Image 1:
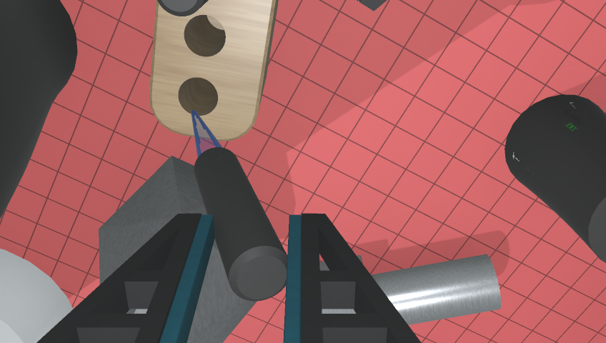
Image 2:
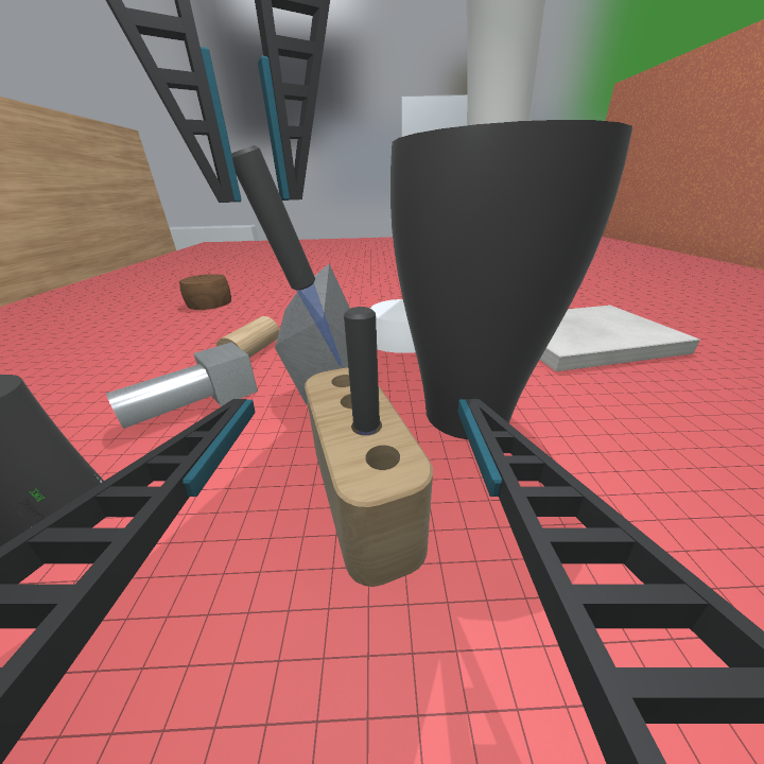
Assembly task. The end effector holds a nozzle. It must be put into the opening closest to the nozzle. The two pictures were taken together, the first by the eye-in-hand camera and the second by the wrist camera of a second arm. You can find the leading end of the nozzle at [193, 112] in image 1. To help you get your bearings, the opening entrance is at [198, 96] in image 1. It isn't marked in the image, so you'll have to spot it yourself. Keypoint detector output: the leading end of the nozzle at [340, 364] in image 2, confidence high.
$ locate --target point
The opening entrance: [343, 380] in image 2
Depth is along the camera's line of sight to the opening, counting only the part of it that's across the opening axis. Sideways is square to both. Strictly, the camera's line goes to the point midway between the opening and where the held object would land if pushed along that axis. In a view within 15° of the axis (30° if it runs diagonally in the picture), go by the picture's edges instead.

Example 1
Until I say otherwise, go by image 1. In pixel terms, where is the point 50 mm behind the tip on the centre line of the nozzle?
[227, 193]

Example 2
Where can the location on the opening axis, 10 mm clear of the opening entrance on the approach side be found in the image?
[191, 108]

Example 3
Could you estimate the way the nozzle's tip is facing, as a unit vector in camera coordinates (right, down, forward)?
[-0.29, -0.39, 0.87]

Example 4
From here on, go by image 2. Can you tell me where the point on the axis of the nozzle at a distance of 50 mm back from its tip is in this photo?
[288, 250]

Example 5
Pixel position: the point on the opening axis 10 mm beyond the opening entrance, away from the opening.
[341, 360]

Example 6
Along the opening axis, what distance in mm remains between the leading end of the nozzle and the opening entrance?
7 mm

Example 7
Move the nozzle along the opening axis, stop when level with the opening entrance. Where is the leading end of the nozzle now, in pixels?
[342, 378]

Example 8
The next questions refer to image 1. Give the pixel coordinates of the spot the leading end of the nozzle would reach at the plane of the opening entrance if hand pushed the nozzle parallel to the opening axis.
[198, 104]

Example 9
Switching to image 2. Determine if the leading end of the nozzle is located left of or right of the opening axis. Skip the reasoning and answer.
left

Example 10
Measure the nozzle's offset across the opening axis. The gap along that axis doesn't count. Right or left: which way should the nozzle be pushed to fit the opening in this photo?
It should be pushed to the right.

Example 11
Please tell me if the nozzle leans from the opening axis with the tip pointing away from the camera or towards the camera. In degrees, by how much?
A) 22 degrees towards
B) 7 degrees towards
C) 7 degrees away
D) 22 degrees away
C

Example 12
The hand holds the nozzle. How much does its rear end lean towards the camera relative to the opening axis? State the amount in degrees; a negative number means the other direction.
7

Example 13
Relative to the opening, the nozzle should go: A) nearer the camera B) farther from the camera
A

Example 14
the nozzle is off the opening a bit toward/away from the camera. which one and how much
away, 2 mm

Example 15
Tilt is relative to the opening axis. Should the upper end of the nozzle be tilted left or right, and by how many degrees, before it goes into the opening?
Right, 16 degrees

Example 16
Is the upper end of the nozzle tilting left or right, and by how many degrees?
Left, 16 degrees
